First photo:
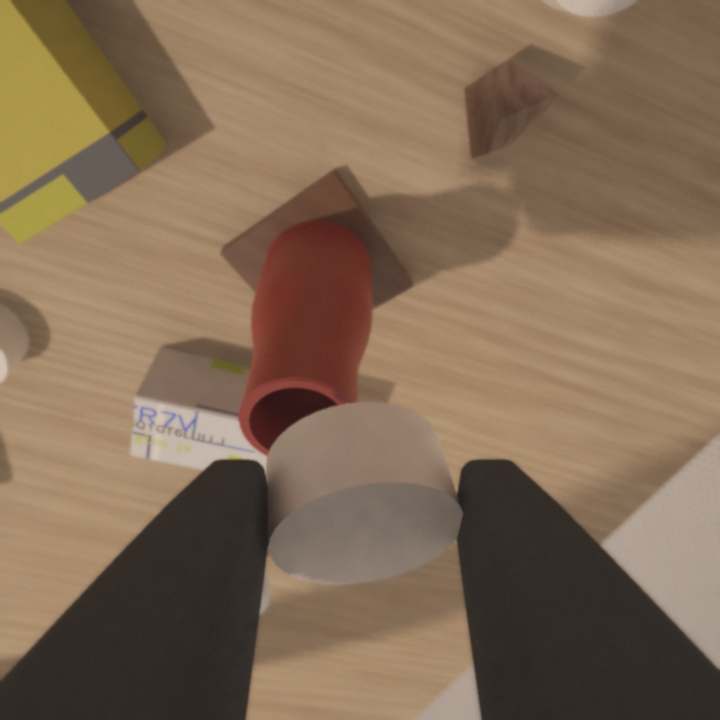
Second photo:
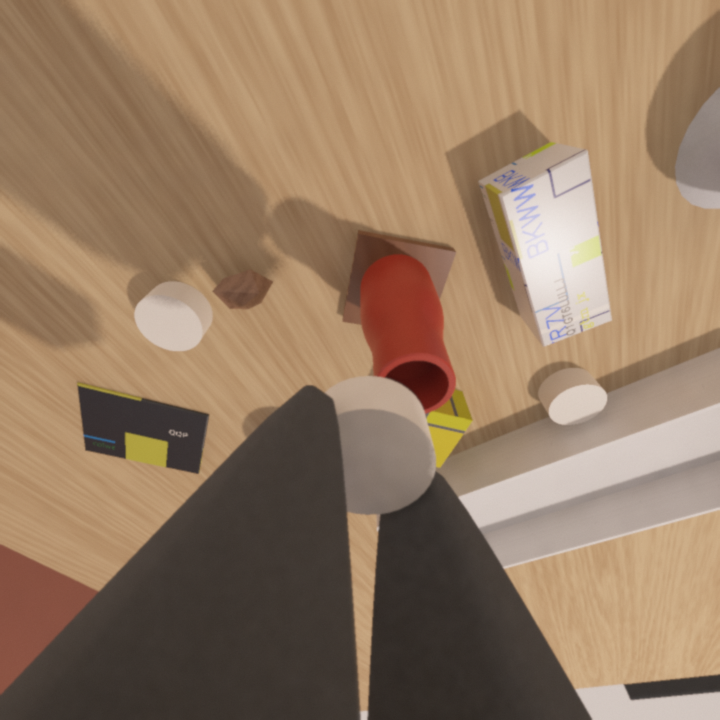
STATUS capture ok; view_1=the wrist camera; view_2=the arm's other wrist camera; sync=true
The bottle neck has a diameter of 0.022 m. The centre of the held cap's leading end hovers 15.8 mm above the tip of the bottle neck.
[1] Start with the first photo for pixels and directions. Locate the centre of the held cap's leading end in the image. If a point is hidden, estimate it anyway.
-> (353, 459)
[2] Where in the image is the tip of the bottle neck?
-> (298, 425)
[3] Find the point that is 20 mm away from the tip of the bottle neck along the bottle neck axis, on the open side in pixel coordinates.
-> (286, 515)
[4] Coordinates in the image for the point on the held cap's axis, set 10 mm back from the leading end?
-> (364, 518)
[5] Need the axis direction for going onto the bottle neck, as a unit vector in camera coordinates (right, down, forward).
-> [0.00, -0.59, 0.81]
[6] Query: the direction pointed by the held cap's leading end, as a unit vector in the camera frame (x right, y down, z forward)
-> [-0.15, -0.68, 0.72]
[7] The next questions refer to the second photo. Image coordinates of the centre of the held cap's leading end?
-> (368, 426)
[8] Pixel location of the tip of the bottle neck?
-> (415, 387)
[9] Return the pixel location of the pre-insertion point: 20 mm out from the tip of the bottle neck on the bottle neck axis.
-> (426, 445)
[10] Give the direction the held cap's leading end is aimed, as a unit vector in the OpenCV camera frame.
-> [0.02, -0.42, 0.91]
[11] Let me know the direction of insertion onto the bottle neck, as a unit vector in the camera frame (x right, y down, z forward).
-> [0.00, -0.59, 0.81]
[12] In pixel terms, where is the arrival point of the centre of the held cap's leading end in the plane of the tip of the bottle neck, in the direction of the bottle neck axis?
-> (366, 382)
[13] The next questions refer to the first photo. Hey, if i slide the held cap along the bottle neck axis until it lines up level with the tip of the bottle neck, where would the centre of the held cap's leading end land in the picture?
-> (354, 392)
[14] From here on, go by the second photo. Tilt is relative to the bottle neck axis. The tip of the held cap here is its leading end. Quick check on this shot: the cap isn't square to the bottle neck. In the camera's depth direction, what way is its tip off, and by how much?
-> Away from the camera, 11.3°
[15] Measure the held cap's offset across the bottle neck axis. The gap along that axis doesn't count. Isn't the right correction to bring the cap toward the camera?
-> No
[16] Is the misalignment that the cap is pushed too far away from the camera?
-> No
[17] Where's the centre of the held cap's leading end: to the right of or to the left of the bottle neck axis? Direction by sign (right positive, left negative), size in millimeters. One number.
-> -13
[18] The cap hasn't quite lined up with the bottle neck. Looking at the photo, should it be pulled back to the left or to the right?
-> It should be pulled back to the right.
